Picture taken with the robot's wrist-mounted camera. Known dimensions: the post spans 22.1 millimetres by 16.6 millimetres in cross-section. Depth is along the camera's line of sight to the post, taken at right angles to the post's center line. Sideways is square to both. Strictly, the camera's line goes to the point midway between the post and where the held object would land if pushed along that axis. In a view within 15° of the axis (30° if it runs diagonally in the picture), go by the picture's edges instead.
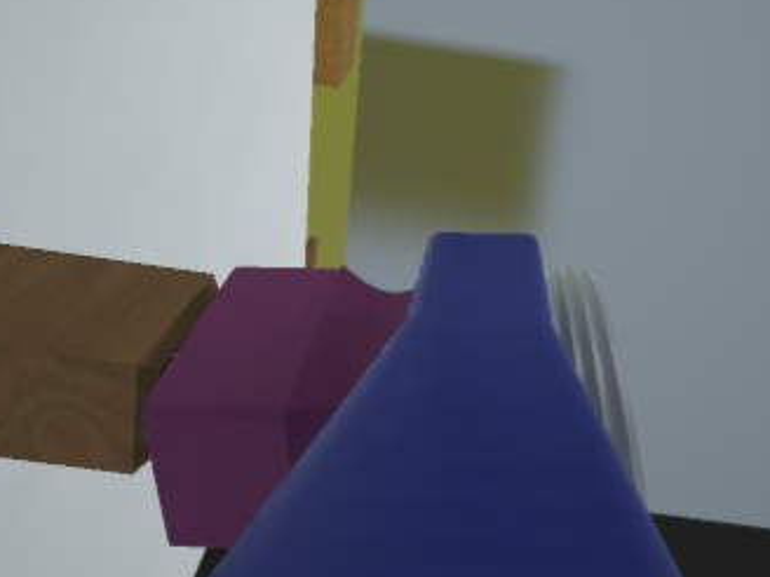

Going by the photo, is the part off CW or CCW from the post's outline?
It's off 6° CCW.
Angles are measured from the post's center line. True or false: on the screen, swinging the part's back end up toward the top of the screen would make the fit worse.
True
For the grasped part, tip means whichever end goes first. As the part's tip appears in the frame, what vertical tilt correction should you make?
Tip tilted up
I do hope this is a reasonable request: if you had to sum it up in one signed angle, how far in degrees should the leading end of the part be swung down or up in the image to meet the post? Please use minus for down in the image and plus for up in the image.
+6°
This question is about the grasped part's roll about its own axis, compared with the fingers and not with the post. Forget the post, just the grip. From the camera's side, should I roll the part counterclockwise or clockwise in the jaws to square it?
clockwise
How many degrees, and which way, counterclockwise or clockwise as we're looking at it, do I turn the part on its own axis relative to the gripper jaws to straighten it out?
7 degrees clockwise
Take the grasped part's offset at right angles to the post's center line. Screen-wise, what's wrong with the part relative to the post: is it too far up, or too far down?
It's too far down on the screen.
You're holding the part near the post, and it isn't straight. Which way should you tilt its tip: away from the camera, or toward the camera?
toward
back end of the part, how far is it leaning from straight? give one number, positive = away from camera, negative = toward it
-5°
